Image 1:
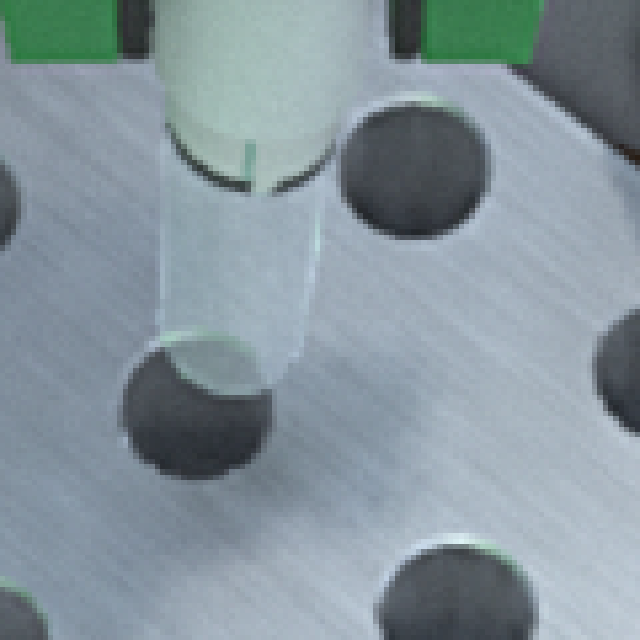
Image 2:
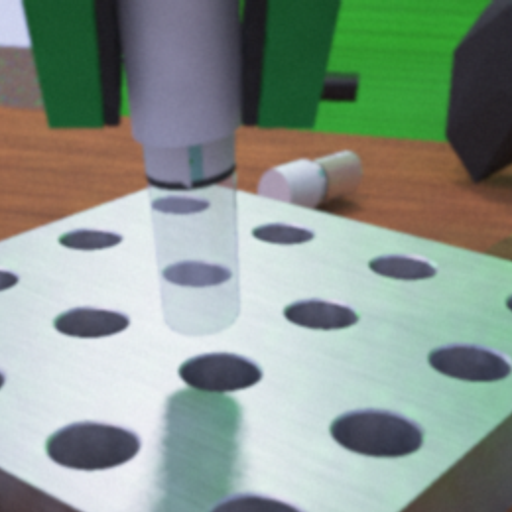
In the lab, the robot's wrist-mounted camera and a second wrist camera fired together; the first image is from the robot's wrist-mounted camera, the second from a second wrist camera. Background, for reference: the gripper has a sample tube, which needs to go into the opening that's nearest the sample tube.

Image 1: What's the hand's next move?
Tilt the sample tube's upper end 6° to the left and 3° toward the viewer, pivoting on its tip. Move the sample tube 3.2 mm to the left. Then slide it straight in.
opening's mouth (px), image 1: (196, 405)
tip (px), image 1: (230, 336)
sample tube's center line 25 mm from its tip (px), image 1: (259, 28)
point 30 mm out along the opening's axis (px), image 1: (173, 90)
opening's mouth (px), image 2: (220, 371)
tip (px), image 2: (202, 319)
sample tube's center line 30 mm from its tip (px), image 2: (182, 61)
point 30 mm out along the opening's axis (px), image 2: (230, 138)
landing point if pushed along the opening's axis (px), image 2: (201, 371)
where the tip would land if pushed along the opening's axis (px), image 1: (233, 404)
